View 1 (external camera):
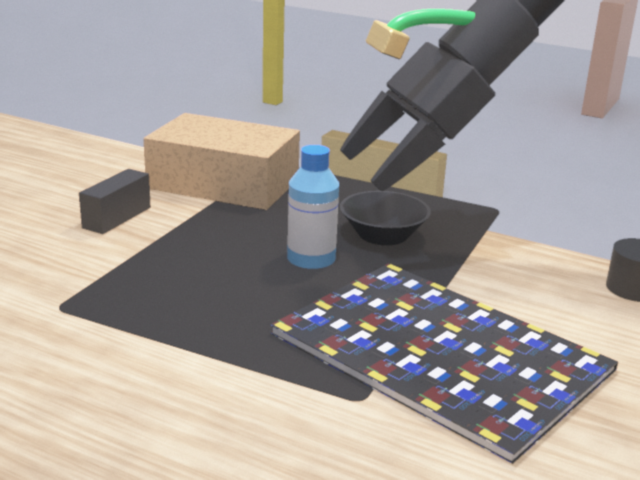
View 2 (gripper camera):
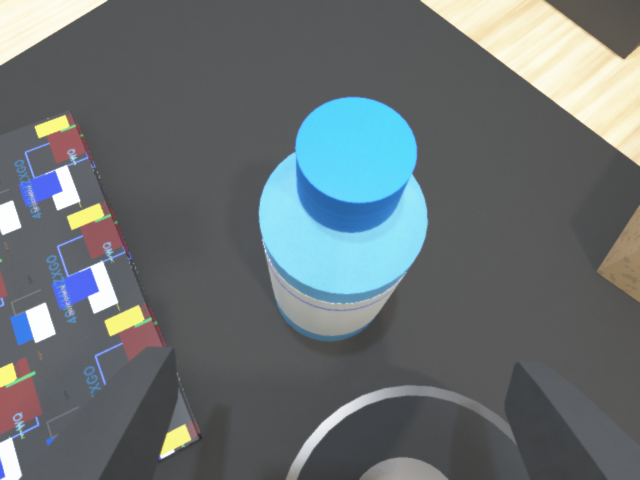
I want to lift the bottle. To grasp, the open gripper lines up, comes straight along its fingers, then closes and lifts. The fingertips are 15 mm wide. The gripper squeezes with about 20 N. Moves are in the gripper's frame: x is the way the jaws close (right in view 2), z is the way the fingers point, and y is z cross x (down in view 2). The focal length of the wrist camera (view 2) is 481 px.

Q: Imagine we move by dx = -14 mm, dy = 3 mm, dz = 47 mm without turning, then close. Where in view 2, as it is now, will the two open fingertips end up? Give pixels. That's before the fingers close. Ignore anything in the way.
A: (173, 285) and (416, 295)

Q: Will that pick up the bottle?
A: No.

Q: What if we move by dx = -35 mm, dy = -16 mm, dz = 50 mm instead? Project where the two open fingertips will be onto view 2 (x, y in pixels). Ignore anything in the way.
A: (107, 226) and (359, 237)

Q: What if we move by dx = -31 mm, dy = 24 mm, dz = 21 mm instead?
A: (97, 385) and (367, 395)

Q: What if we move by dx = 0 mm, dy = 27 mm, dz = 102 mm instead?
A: (240, 272) and (418, 279)

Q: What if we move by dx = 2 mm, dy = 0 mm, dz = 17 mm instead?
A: (199, 329) and (492, 341)

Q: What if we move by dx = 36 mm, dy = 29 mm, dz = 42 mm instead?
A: (319, 362) and (552, 371)
